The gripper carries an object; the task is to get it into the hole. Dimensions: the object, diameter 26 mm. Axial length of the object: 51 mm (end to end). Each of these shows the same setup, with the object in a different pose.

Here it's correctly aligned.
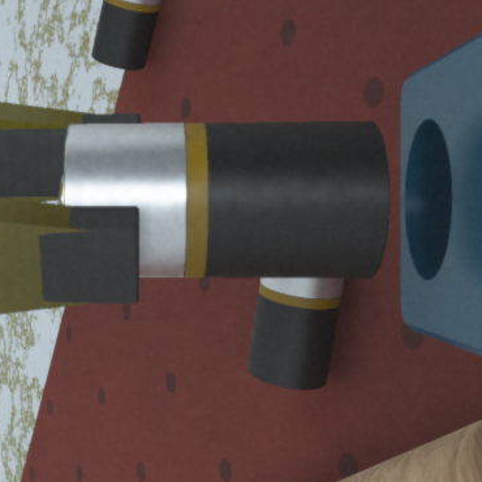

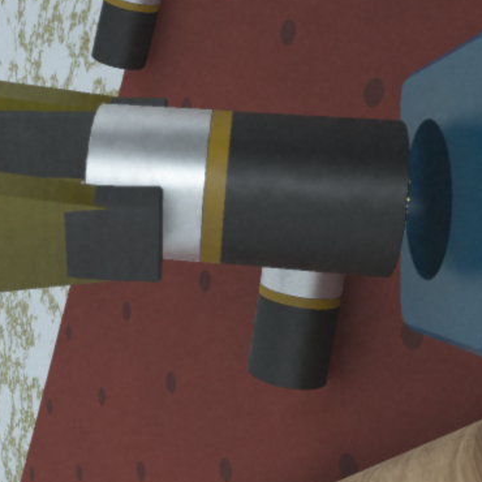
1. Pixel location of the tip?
[395, 199]
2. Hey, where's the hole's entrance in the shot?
[426, 199]
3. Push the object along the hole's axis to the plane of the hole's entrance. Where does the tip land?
[426, 199]
